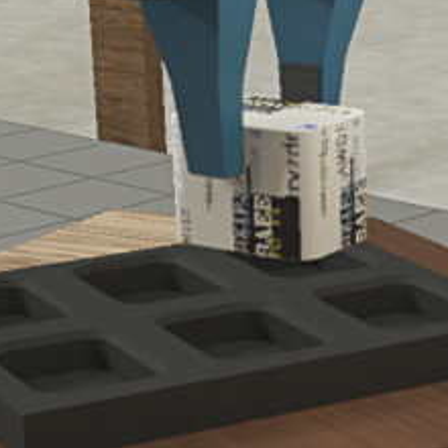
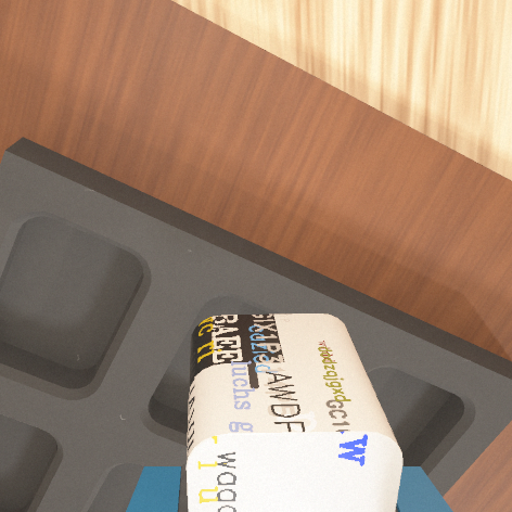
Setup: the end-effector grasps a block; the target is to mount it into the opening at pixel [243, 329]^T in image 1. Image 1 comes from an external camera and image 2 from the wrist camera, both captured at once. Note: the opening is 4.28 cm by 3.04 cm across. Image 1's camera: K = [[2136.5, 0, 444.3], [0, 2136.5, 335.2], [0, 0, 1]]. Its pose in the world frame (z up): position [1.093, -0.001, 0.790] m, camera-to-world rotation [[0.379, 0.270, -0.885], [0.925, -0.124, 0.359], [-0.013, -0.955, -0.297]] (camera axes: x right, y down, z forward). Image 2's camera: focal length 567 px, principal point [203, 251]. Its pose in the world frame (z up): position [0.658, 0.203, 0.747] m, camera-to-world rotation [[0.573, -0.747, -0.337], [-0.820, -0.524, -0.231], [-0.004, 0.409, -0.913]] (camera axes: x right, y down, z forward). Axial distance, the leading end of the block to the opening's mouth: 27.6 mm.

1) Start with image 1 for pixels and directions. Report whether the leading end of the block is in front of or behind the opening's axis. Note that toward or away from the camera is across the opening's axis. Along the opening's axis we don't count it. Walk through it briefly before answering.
Image 1: leading end at [272, 237], opening at [243, 329]
Image 2: leading end at [267, 406], opening at [228, 382]
Let g be the gap along the axis, d the offset away from image 1's camera, and s the offset to the right in image 1
s ≈ 8.1 mm
In image 1 it looks 22.2 mm out along the axis: 0.96 g + 0.29 d = 22.2
In image 2 it looks 7.4 mm across the axis (right is positive): -0.82 d - 0.57 s = 7.4
Solving: g = 27.6 mm, d = -14.7 mm
Answer: In front
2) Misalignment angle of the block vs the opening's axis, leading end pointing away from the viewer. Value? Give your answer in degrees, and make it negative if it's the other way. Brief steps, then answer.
If it were straight, the block would be seen about 75° from end-on
It's seen about 75° from end-on
Its back end leans 75 - 75 = 0°
Answer: 0
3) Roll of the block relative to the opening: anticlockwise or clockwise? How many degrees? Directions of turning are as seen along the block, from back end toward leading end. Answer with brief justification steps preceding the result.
Across its leading end, its midline runs from [204, 227] to [342, 248]
Matched to the opening, that would run from [235, 219] to [311, 256]
So it's rolled about 27° anticlockwise
Answer: Anticlockwise, 27°
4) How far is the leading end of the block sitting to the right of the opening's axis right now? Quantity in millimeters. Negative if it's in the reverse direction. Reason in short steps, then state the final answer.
Leading end at [272, 237], opening at [243, 329]
Gap along the axis ≈ 27.6 mm
Pushed straight in, it lands at [276, 344]
Its miss has a component of 32.2 px to the right
Scale that way ≈ 3.97 px/mm
Offset = 32.2 / 3.97 = 8.1 mm
Answer: +8.1
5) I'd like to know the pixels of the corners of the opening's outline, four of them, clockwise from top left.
[154, 318], [259, 300], [335, 340], [225, 360]
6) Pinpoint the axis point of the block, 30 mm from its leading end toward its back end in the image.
[267, 117]
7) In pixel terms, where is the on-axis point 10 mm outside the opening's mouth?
[241, 291]
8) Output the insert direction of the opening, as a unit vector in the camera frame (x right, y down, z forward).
[0.01, 0.95, 0.30]
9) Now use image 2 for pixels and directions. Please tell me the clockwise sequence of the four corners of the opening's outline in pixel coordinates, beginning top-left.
[212, 292], [324, 341], [242, 461], [139, 421]
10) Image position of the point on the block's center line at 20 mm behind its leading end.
[280, 485]
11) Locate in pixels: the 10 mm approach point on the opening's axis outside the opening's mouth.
[230, 409]
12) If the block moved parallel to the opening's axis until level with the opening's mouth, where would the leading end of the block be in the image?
[256, 330]
